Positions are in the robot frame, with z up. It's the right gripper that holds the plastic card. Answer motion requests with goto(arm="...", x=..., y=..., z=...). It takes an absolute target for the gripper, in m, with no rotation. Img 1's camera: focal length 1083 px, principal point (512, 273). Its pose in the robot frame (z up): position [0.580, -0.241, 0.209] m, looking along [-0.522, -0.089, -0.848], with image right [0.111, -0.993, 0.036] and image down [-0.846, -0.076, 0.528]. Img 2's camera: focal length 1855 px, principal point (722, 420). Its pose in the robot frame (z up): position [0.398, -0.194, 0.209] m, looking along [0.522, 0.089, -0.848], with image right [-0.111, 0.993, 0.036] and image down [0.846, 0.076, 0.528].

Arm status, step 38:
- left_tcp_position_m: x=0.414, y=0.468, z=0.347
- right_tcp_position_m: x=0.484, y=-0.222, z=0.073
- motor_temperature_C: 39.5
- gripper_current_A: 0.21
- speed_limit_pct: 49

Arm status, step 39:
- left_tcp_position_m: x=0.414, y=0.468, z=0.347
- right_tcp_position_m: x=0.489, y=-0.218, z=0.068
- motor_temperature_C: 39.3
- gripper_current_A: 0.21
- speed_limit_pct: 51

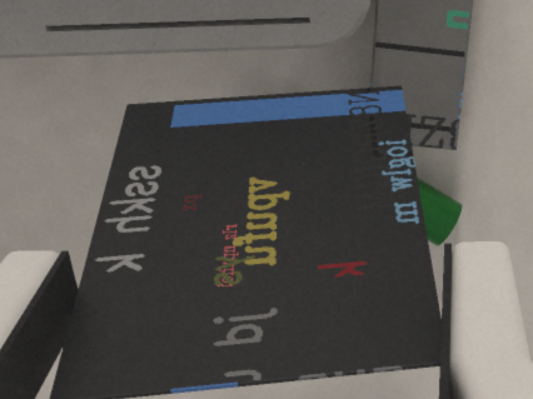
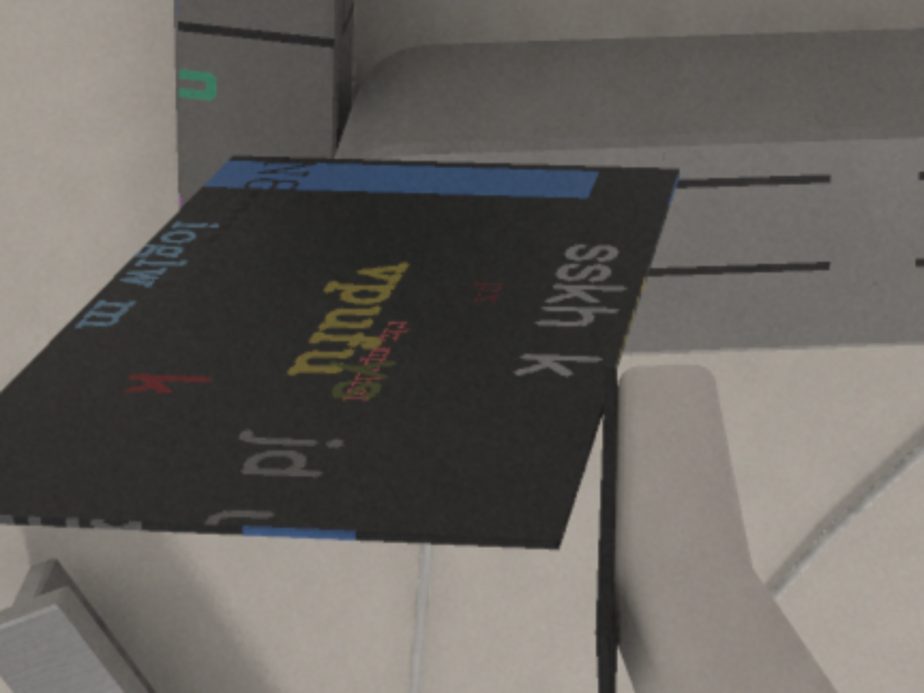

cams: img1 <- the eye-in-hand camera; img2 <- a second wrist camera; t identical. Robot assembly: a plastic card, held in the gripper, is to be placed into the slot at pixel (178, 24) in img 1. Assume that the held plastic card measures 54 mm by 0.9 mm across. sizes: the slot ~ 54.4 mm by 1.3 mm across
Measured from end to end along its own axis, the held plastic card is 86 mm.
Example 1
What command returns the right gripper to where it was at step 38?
goto(arm="right", x=0.484, y=-0.222, z=0.073)
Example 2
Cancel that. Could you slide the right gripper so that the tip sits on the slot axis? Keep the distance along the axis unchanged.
goto(arm="right", x=0.497, y=-0.198, z=0.068)
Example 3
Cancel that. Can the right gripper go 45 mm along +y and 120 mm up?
goto(arm="right", x=0.489, y=-0.173, z=0.188)
